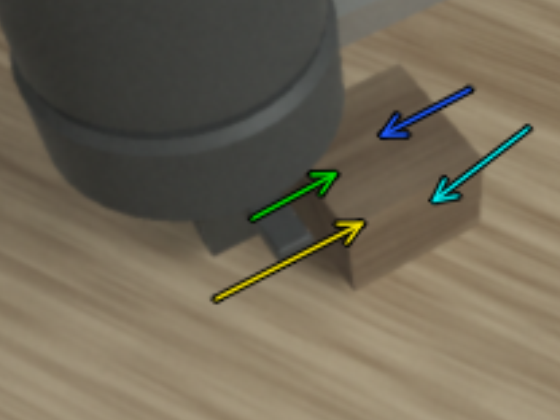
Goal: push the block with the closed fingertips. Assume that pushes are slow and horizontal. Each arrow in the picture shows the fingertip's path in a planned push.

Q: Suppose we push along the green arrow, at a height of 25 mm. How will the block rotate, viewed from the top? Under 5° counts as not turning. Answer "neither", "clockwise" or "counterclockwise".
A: neither
